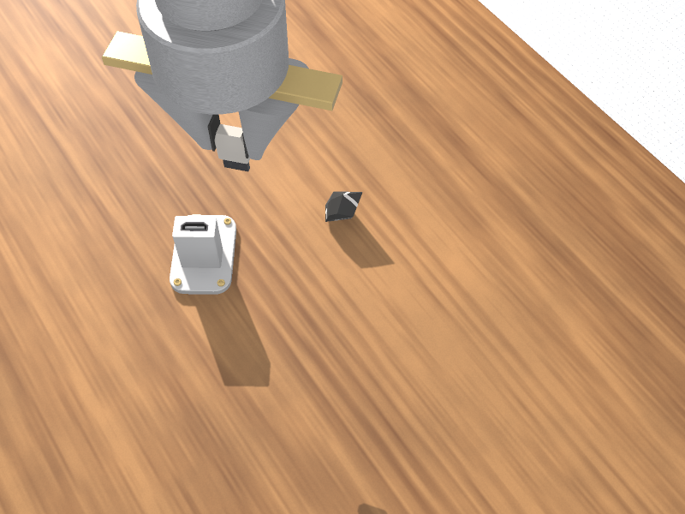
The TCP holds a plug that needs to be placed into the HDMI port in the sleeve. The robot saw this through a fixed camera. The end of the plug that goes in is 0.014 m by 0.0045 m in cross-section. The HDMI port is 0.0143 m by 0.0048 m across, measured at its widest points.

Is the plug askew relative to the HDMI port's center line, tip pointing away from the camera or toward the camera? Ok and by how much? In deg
Toward, 1°
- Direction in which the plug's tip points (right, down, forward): [0.03, 0.54, 0.84]
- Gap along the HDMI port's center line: 41 mm
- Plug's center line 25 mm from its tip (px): (231, 136)
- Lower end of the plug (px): (237, 166)

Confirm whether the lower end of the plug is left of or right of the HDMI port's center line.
Right

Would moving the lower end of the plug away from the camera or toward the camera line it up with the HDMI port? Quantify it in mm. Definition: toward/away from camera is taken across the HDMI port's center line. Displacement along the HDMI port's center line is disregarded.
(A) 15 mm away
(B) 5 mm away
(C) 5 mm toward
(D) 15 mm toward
C

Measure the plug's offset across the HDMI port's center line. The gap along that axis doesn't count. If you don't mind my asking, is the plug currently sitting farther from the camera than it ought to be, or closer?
farther
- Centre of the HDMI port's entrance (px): (194, 226)

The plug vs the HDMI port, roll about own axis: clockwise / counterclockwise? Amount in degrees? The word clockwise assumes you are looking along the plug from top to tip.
Clockwise, 14°
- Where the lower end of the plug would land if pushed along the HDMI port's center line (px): (244, 210)
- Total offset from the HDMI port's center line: 31 mm
